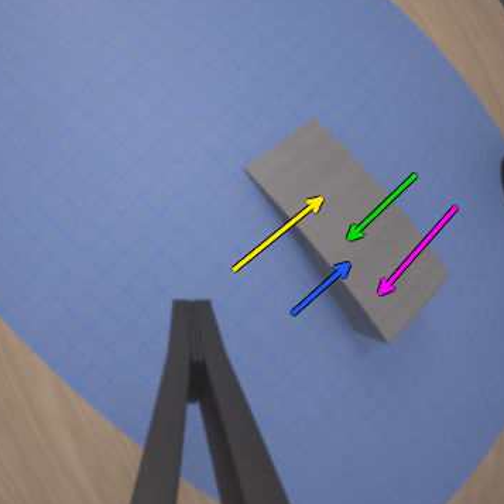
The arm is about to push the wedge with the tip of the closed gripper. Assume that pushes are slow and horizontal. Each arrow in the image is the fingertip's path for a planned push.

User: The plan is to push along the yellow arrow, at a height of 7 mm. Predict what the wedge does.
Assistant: It slides, and turns clockwise by about 25° (seen from above).
